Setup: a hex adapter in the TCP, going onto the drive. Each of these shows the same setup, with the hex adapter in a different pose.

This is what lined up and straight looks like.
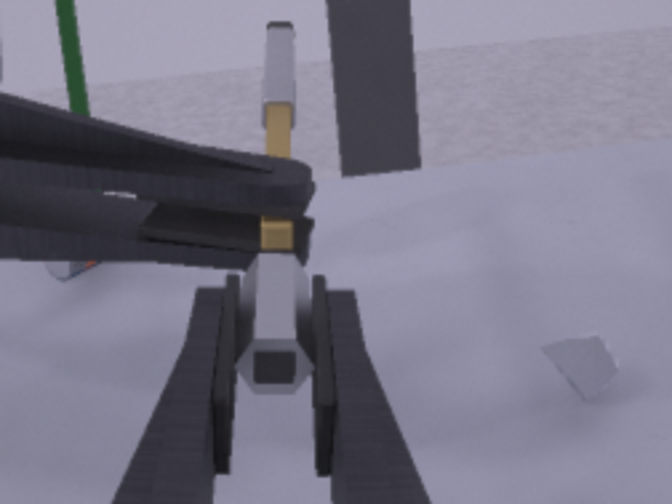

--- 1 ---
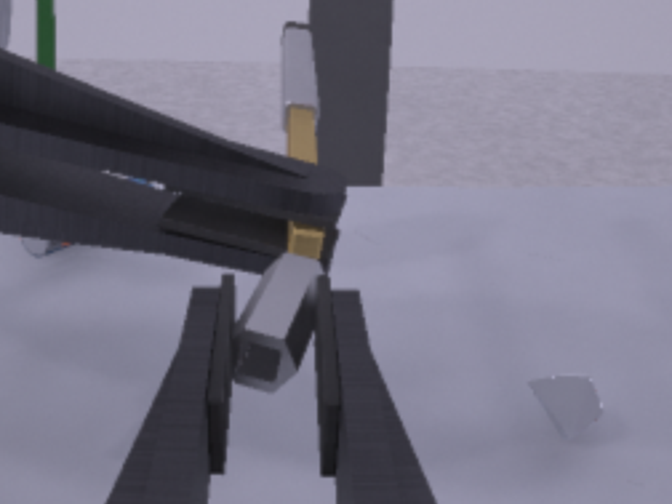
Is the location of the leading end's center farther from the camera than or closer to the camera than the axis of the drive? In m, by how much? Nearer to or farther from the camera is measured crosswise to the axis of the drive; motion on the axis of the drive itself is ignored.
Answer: 0.001 m farther
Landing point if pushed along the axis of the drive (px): (296, 252)
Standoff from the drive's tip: 0.011 m

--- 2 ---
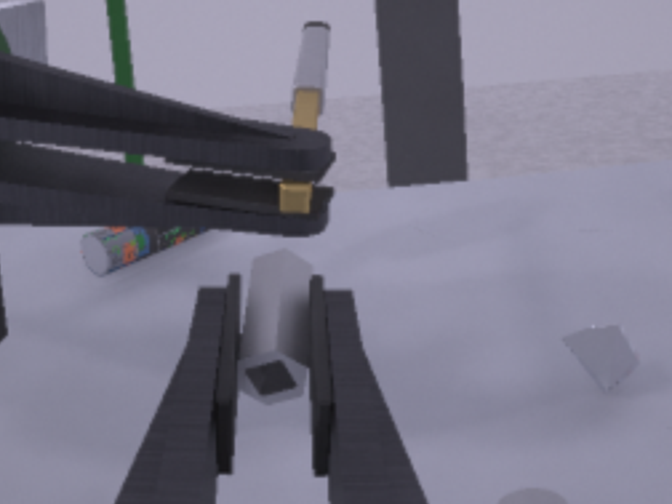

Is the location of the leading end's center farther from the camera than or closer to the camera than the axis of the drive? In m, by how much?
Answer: 0.004 m farther
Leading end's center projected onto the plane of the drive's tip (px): (289, 215)
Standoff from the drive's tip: 0.027 m

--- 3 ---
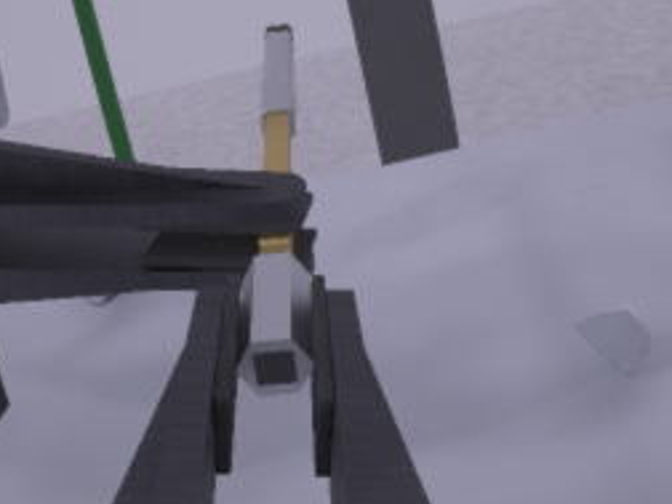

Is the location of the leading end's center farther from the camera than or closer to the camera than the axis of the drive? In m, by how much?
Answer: 0.003 m closer
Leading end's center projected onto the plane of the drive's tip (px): (276, 243)
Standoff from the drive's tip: 0.014 m

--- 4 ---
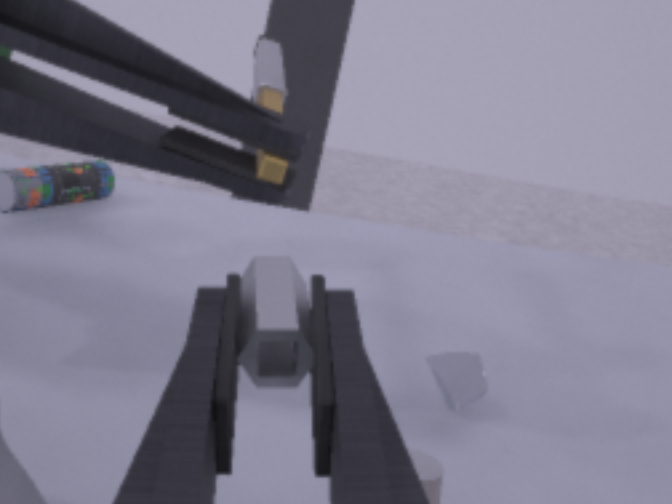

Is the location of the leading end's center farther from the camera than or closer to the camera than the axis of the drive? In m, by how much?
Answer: 0.000 m
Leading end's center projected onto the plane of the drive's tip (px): (268, 171)
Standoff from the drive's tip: 0.063 m

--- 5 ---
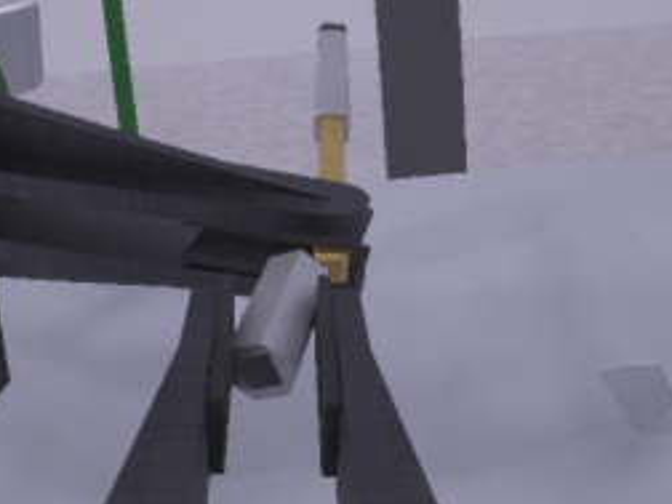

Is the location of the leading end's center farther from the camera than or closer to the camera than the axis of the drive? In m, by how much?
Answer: 0.001 m closer
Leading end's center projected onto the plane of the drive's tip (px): (298, 265)
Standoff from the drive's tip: 0.004 m

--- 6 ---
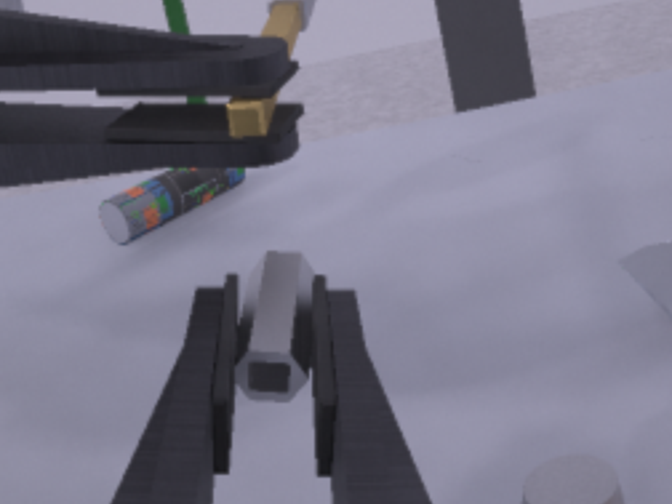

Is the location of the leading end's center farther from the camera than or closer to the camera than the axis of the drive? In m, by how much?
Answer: 0.028 m farther
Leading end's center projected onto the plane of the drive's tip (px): (284, 273)
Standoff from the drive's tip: 0.001 m

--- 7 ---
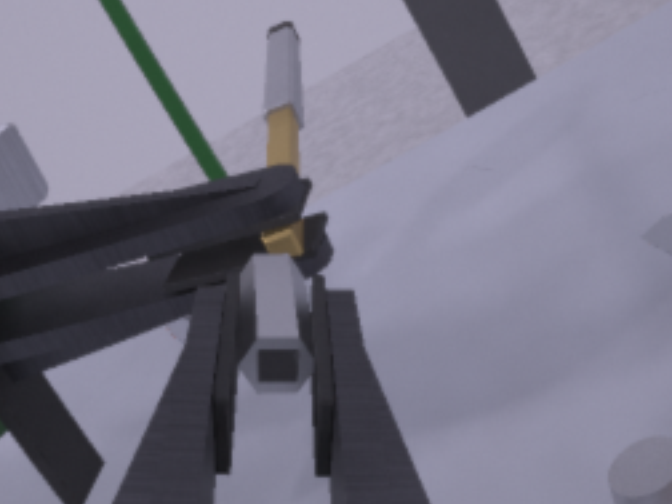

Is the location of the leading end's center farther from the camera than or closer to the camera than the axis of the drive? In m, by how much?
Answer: 0.001 m farther
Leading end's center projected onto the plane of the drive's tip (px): (271, 251)
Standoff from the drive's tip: 0.011 m
